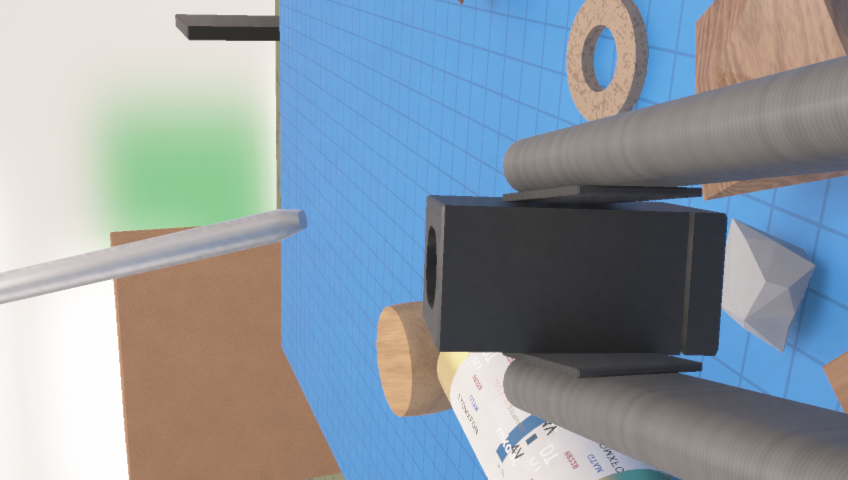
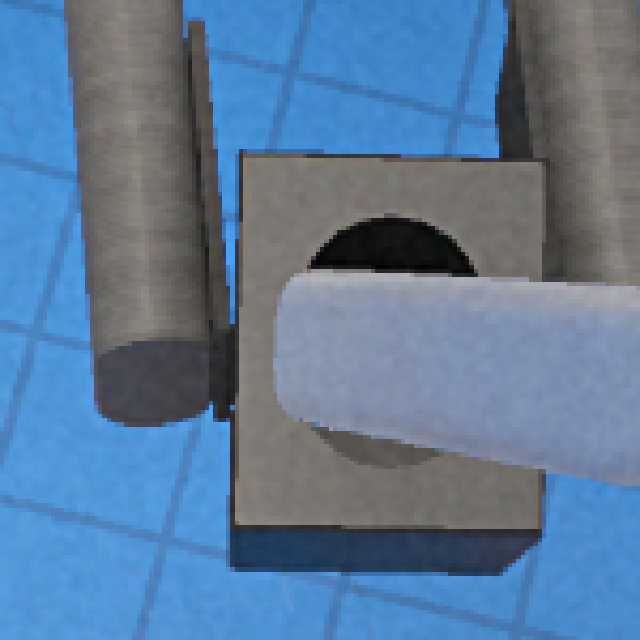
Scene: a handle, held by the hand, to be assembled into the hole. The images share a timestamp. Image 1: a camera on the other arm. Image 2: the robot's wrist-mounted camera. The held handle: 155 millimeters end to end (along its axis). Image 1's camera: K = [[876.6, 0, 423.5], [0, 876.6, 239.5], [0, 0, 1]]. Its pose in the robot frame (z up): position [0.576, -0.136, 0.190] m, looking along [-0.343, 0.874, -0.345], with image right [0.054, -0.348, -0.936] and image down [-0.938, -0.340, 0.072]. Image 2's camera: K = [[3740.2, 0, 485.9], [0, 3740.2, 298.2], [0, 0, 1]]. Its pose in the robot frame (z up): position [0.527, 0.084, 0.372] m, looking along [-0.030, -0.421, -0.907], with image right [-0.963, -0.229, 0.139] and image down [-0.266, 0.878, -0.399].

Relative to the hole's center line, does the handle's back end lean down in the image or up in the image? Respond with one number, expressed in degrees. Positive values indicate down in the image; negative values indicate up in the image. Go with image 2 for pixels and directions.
9
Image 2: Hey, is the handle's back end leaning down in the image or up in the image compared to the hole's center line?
down
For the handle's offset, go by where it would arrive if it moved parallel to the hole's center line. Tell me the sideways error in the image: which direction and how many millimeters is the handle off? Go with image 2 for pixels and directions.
Left, 6.6 mm
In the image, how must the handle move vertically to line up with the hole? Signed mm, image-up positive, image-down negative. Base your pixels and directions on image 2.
+2.8 mm
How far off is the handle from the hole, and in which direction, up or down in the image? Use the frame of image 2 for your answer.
2.8 mm down
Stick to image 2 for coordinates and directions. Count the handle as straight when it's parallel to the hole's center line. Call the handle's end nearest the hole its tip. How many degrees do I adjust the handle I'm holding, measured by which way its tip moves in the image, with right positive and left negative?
15°
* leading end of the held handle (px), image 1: (302, 219)
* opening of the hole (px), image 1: (431, 266)
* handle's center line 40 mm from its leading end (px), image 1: (65, 273)
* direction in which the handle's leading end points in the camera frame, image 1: [0.97, -0.22, -0.09]
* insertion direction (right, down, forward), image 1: [1.00, 0.03, 0.09]
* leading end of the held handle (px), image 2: (297, 344)
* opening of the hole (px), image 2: (390, 341)
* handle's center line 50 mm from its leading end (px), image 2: (576, 379)
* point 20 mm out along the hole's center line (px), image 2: (405, 300)
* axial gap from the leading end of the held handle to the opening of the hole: 20.2 mm
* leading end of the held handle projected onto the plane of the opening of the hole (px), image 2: (291, 382)
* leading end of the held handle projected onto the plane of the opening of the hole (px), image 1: (430, 223)
